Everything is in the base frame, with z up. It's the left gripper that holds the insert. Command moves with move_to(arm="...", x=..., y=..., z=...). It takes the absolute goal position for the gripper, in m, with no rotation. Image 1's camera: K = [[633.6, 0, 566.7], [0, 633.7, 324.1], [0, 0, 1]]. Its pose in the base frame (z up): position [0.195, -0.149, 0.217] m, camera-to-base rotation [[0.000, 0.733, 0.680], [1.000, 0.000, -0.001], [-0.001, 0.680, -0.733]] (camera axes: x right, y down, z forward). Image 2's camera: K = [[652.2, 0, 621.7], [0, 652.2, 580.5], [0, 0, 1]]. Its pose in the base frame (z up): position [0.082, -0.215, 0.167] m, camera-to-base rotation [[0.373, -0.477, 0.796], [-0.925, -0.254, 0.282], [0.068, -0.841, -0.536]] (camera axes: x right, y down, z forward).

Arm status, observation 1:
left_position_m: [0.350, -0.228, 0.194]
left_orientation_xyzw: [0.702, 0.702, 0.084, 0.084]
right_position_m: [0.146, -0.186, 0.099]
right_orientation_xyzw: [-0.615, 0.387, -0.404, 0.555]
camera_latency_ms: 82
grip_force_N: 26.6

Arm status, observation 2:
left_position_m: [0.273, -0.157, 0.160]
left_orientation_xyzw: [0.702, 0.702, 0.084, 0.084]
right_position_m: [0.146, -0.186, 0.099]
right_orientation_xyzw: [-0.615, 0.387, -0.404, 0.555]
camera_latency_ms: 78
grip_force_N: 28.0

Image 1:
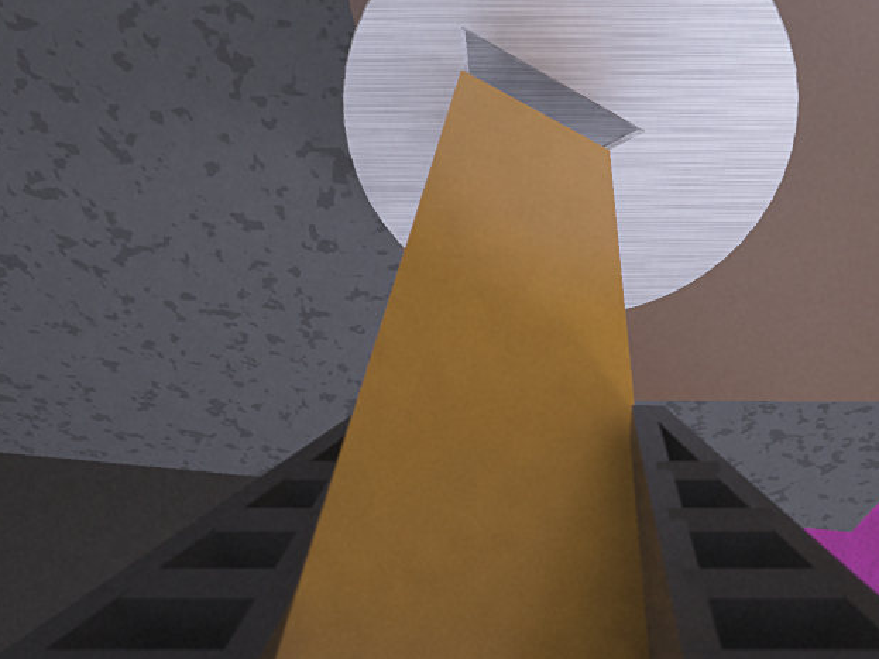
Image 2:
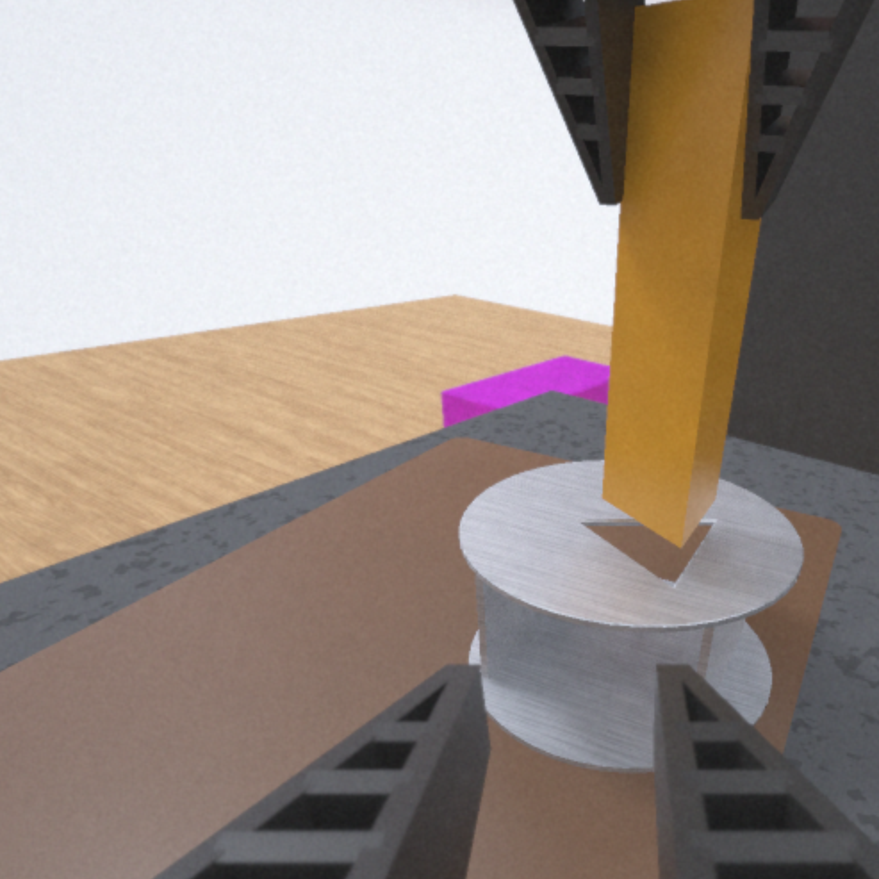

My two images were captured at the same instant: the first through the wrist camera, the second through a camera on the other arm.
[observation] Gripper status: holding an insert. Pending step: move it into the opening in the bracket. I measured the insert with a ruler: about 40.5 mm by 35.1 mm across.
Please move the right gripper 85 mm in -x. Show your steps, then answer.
Now at [0.146, -0.186, 0.099]
Move by [-0.085, 0.000, 0.000]
x: 0.146 - 0.085 = 0.061
y: -0.186 + 0.000 = -0.186
z: 0.099 + 0.000 = 0.099
Final answer: move_to(arm="right", x=0.061, y=-0.186, z=0.099)
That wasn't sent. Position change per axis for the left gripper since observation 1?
[-0.077, 0.071, -0.034]
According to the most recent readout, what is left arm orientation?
[0.702, 0.702, 0.084, 0.084]
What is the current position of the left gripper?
[0.273, -0.157, 0.160]
